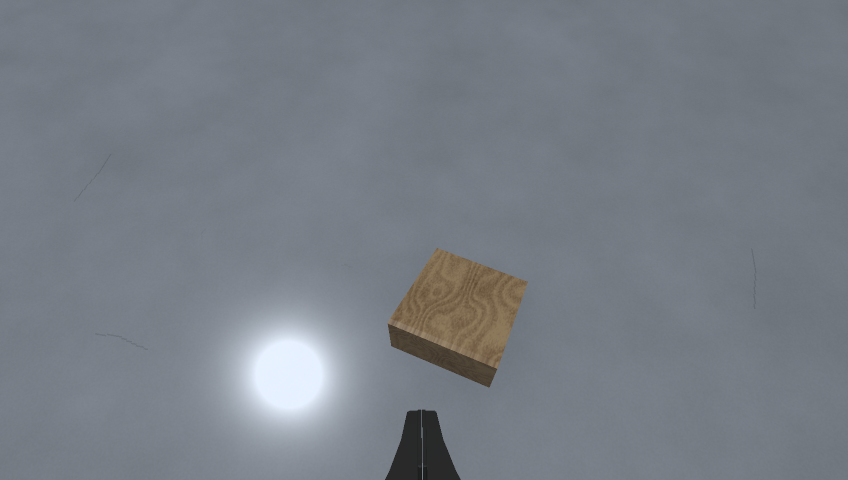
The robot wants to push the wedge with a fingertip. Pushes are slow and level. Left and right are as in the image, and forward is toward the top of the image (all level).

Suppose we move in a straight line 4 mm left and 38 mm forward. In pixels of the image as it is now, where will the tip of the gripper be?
(411, 307)

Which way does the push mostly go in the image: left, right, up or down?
up

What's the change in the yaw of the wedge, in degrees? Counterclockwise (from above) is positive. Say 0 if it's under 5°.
-26
